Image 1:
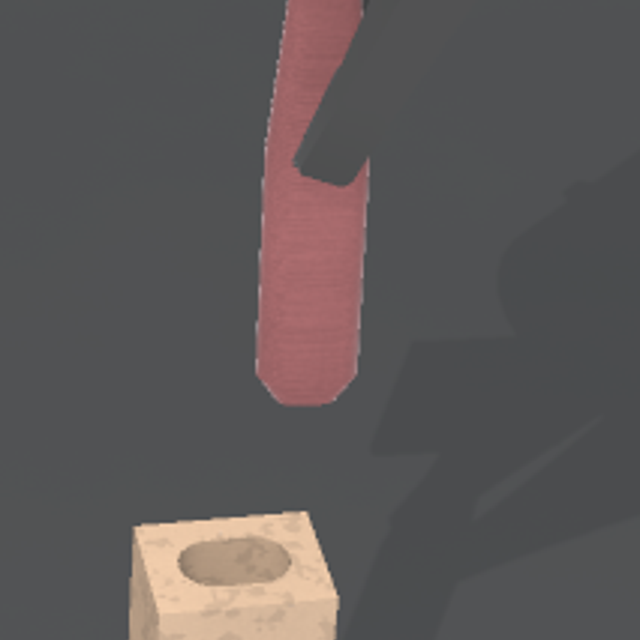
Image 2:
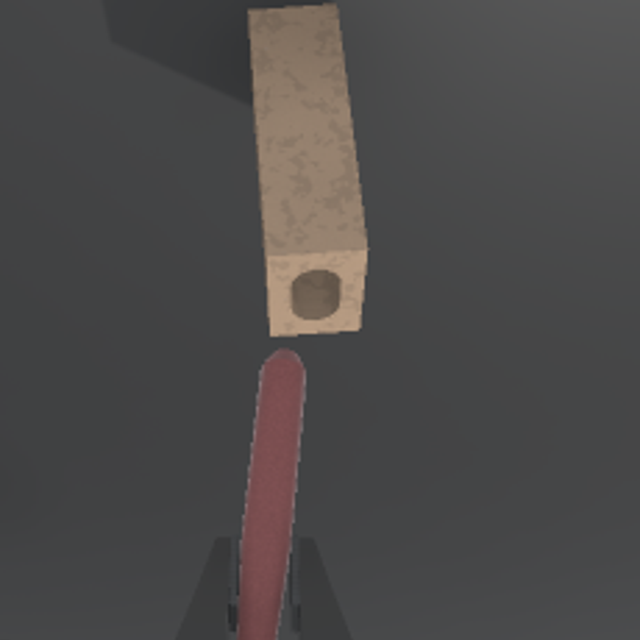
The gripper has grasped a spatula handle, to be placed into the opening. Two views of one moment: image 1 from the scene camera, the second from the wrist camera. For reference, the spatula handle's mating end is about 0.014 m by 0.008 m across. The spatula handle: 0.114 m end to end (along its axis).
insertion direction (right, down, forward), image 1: [-0.01, 0.82, 0.57]
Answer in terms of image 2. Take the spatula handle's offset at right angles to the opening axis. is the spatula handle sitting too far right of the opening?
no
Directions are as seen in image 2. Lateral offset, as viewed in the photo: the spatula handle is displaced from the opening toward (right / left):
Left
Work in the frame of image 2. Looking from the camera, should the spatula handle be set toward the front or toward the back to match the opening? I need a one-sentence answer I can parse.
It should be set toward the back.
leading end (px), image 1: (305, 397)
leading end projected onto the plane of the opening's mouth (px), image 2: (277, 264)
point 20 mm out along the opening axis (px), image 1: (242, 448)
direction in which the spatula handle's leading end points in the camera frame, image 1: [0.00, 0.90, 0.44]
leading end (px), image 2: (285, 362)
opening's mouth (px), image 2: (315, 295)
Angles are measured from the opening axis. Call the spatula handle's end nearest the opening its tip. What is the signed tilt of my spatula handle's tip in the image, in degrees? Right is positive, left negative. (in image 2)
8.8°
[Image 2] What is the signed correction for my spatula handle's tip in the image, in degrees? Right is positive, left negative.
-8.8°
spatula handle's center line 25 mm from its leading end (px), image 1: (313, 232)
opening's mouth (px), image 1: (234, 561)
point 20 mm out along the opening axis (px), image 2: (324, 381)
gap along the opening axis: 22.1 mm
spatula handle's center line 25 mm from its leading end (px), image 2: (272, 486)
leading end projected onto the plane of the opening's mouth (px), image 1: (294, 521)
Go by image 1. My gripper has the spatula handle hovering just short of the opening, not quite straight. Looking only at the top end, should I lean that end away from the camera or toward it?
Toward the camera.
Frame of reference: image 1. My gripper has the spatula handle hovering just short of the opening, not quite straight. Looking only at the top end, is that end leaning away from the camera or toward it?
Away from the camera.
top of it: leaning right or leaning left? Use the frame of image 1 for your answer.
left
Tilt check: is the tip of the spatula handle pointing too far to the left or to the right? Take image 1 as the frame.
right
